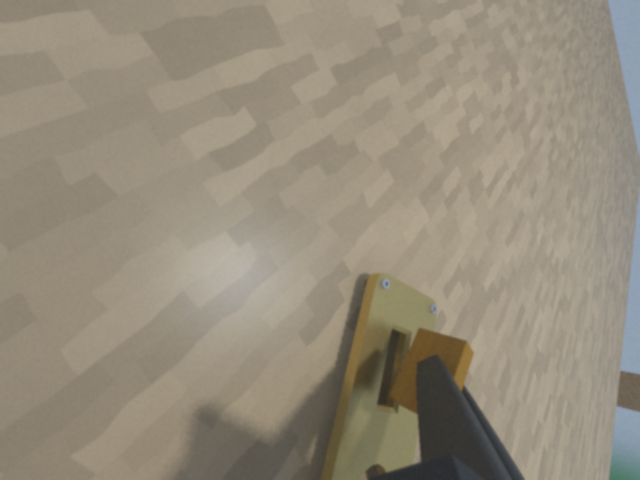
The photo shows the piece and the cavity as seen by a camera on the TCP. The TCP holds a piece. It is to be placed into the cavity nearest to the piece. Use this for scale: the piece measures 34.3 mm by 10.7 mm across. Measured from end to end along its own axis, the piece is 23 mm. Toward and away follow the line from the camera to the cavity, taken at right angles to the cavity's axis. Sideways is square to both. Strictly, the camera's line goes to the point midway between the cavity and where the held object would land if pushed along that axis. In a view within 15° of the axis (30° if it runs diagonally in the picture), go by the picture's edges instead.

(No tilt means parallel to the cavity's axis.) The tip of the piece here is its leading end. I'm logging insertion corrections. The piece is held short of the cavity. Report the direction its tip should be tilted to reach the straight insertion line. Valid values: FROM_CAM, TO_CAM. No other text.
FROM_CAM
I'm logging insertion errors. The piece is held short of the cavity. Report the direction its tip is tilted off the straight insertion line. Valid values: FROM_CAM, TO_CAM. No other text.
TO_CAM
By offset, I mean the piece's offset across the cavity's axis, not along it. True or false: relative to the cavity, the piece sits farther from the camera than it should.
False
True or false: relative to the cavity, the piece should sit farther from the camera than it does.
True
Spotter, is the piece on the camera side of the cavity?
Yes
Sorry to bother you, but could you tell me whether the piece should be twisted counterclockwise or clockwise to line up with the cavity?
Counterclockwise
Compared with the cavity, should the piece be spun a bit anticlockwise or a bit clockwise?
anticlockwise
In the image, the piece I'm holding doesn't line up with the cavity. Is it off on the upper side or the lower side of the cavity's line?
upper
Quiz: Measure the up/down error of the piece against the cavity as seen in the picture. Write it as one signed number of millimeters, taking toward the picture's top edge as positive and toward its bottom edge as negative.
+3 mm
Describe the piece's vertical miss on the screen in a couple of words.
Too far up
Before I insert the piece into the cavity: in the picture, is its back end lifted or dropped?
Dropped
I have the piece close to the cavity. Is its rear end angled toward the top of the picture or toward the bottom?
Bottom
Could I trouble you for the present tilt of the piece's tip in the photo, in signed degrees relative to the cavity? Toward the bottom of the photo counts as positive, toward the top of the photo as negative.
-5°
